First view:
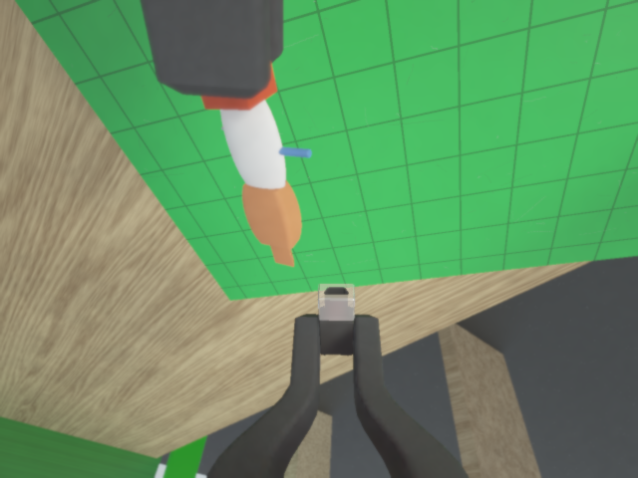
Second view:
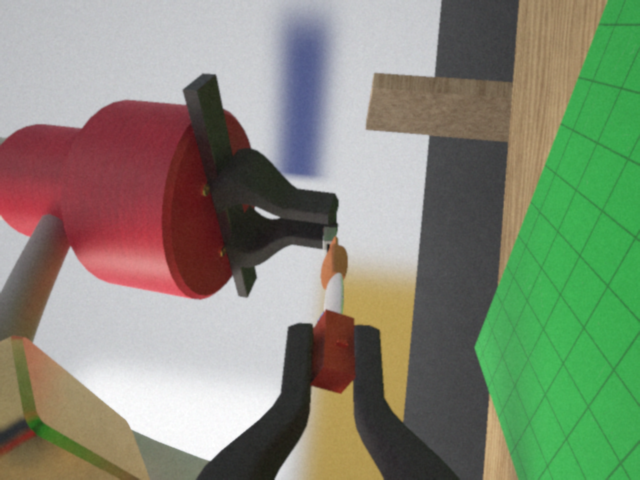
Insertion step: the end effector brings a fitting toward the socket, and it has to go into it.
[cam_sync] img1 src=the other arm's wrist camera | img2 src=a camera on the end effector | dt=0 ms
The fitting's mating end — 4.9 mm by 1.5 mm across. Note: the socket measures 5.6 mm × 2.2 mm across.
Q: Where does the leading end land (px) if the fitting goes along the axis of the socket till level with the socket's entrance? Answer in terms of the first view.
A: [288, 284]
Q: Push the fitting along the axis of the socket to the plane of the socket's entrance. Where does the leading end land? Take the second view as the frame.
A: [334, 227]
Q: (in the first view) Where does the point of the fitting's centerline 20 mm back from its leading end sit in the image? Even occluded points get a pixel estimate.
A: [265, 186]
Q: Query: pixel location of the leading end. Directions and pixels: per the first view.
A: [286, 262]
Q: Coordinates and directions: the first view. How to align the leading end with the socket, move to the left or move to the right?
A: Right
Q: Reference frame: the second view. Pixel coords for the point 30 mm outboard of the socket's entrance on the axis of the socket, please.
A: [327, 313]
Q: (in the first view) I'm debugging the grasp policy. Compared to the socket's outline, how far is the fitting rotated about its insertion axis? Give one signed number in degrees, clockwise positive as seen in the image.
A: 23°
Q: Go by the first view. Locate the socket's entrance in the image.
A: [336, 290]
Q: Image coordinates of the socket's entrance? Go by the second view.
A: [329, 248]
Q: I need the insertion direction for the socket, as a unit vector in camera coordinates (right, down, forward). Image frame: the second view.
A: [0.05, -0.69, 0.72]
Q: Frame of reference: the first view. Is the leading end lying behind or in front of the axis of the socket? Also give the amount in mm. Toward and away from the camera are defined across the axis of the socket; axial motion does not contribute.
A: Behind, 3 mm
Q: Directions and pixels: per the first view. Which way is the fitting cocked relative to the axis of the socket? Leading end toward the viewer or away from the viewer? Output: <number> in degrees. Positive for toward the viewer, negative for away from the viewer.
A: 1
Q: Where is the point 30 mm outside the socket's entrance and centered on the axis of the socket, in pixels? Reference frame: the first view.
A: [335, 179]
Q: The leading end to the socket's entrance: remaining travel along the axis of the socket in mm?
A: 7 mm
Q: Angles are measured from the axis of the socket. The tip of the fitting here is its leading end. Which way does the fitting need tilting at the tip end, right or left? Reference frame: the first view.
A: Left
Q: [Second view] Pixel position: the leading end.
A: [334, 241]
